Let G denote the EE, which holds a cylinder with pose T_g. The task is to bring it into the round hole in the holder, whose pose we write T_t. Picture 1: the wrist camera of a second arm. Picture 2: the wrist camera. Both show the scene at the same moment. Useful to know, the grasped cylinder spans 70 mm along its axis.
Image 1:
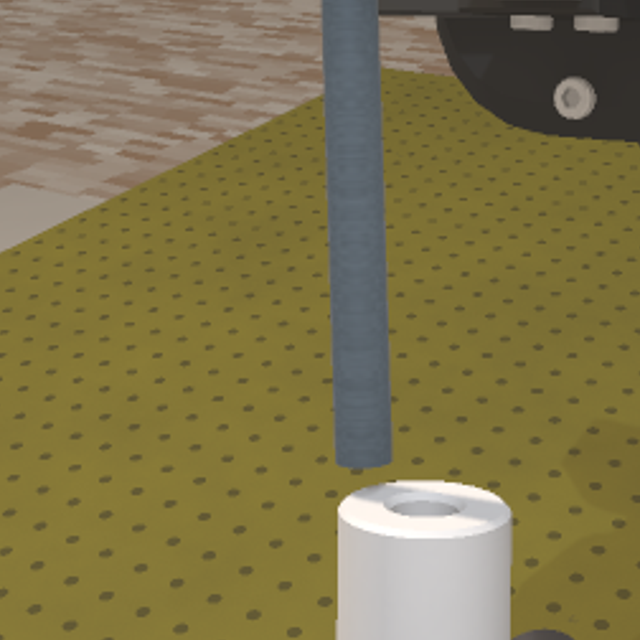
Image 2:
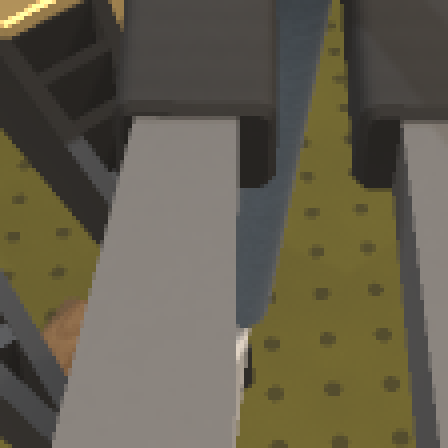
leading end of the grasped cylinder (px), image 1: [364, 460]
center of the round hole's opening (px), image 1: [424, 504]
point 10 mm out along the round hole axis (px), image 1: [426, 360]
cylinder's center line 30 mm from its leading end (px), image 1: [351, 44]
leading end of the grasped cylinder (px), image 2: [243, 300]
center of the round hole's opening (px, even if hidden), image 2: [176, 312]
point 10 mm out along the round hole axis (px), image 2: [180, 244]
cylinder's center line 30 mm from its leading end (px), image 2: [288, 62]
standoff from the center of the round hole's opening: 0.2 cm
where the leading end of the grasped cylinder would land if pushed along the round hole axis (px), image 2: [241, 314]
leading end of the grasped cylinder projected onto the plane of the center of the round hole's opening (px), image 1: [363, 490]

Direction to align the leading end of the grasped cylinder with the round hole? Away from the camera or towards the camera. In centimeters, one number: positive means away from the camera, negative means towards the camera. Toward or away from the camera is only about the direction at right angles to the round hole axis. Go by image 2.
0.0

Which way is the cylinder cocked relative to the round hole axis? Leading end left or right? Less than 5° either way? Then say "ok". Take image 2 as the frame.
ok

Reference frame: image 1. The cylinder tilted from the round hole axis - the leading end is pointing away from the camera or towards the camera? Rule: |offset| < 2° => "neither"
neither
